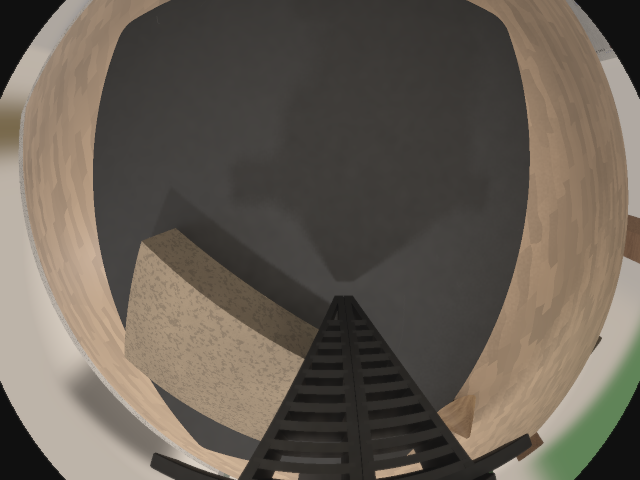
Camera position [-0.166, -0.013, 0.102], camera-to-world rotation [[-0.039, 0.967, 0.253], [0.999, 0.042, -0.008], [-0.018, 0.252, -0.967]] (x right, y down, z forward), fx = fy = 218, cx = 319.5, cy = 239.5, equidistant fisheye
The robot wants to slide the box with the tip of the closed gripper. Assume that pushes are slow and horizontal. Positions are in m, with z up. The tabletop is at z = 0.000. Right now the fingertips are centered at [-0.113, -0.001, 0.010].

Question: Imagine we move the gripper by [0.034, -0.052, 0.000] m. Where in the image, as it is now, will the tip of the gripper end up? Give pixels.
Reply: [248, 342]

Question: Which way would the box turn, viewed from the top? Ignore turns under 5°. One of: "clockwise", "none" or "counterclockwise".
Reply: none
